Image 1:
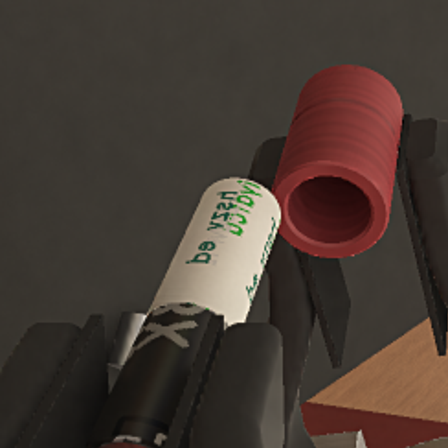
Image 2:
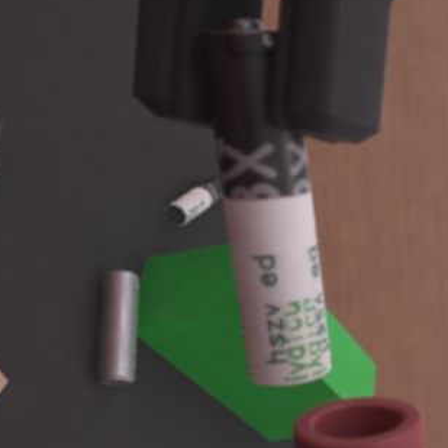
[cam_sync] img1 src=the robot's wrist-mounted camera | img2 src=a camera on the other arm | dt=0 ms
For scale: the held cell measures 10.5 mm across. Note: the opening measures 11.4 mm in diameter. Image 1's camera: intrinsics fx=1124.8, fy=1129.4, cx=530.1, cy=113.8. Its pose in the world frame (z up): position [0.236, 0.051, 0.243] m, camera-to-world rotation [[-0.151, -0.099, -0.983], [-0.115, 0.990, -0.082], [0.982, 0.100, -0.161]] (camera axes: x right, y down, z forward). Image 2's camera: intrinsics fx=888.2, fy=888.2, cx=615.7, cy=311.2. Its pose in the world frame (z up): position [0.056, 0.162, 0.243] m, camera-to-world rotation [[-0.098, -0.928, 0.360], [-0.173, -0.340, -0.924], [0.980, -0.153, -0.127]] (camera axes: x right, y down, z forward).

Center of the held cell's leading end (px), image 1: (241, 209)
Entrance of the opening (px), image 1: (328, 212)
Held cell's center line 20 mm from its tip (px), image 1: (199, 311)
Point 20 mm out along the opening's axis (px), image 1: (308, 310)
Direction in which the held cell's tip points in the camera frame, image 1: [0.03, -0.52, 0.85]
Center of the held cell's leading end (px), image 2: (290, 373)
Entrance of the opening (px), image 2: (358, 418)
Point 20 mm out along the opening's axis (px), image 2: (351, 270)
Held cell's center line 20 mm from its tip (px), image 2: (271, 227)
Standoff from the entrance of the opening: 4 mm
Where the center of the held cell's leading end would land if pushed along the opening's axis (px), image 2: (292, 403)
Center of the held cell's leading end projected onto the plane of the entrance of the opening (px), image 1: (247, 190)
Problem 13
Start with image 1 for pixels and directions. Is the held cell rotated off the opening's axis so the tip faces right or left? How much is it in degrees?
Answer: 3 degrees right
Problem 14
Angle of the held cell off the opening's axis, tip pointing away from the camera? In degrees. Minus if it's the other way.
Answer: -1
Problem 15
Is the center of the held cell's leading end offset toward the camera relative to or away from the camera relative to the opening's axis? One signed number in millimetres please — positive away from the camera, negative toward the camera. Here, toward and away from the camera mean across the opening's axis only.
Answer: 0
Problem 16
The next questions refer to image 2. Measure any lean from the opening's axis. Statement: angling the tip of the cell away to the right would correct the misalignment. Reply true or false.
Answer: false
